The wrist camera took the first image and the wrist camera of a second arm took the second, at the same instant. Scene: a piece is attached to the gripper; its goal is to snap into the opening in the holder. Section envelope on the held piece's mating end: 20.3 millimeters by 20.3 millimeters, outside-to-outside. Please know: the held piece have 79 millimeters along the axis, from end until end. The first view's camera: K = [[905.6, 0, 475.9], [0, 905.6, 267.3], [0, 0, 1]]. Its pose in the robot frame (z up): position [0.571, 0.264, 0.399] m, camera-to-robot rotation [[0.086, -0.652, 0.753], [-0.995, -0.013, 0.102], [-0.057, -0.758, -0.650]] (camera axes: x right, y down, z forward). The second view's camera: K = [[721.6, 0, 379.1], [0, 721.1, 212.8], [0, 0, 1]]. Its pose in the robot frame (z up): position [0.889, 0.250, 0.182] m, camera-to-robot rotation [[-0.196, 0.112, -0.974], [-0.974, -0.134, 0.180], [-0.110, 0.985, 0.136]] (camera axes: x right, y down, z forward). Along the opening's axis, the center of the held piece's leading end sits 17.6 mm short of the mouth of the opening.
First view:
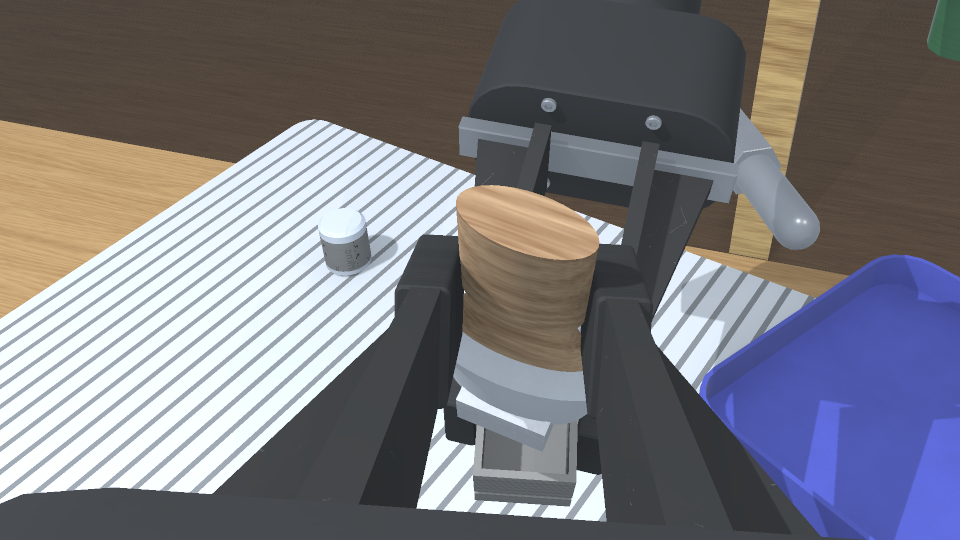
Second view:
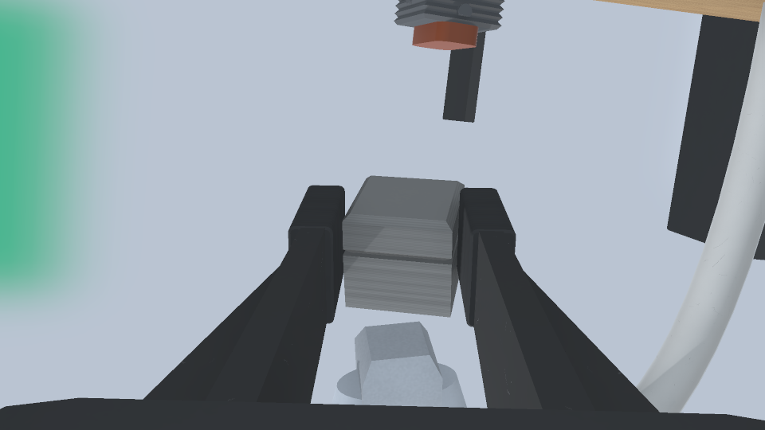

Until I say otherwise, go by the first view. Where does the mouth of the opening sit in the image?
(526, 429)
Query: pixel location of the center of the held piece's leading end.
(516, 403)
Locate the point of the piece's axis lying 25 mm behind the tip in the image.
(519, 359)
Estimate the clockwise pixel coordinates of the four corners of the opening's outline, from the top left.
(487, 386), (570, 392), (568, 474), (481, 468)
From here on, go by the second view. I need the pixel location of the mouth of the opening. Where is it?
(406, 283)
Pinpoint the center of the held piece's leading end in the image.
(396, 340)
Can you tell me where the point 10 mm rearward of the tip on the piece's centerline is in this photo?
(396, 370)
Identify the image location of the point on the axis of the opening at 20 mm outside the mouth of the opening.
(407, 349)
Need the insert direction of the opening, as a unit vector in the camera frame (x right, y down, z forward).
[-0.02, -0.89, -0.45]
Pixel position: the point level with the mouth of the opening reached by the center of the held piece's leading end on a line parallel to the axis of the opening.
(395, 283)
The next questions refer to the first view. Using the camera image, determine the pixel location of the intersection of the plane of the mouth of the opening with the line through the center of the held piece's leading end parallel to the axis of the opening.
(515, 428)
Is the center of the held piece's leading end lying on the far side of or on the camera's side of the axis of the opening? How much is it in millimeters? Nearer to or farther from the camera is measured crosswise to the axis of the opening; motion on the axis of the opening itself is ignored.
0.0 mm
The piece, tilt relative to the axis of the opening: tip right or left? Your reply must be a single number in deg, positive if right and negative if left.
0
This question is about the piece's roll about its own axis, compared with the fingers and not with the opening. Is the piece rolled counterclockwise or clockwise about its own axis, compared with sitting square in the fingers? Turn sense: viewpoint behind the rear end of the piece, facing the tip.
Clockwise
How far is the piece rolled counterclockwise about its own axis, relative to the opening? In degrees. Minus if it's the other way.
-19
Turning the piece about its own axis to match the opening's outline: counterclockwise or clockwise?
Counterclockwise
